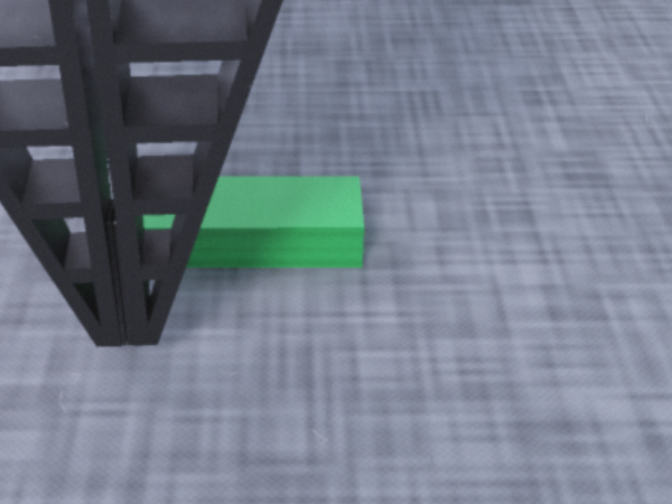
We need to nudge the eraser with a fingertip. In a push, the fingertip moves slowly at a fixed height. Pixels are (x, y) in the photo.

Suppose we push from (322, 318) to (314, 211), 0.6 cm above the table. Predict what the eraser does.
It slides, and turns counterclockwise by about 35° (seen from above).

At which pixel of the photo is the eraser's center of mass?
(249, 221)
